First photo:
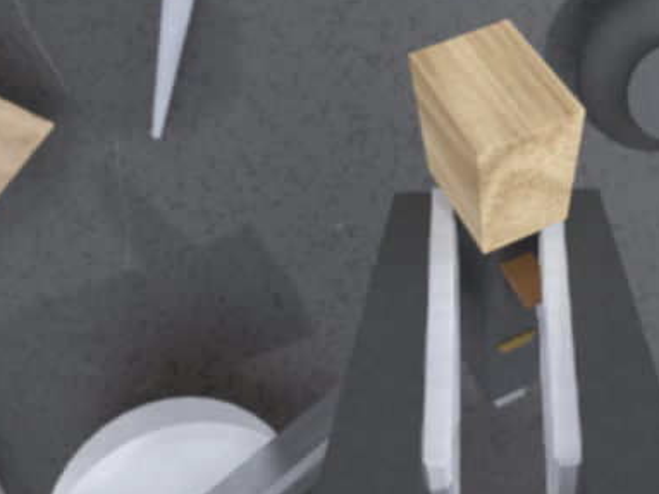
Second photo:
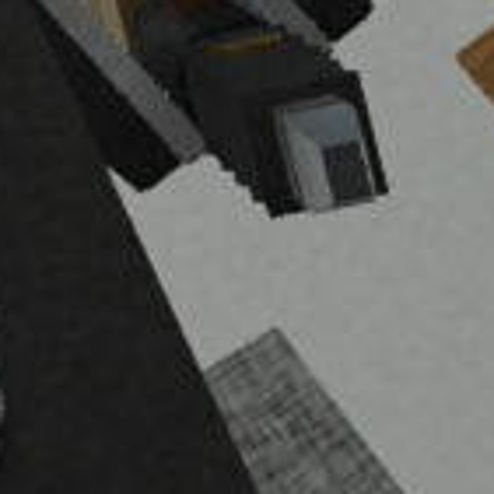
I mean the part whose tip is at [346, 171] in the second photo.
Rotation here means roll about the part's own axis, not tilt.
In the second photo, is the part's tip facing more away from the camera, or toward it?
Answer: Toward
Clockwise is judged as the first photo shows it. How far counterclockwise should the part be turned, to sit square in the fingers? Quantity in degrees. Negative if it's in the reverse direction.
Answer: -27
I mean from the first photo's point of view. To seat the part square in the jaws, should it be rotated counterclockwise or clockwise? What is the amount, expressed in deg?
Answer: 27° clockwise
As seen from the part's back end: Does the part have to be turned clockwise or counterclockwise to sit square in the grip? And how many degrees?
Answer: 27° clockwise
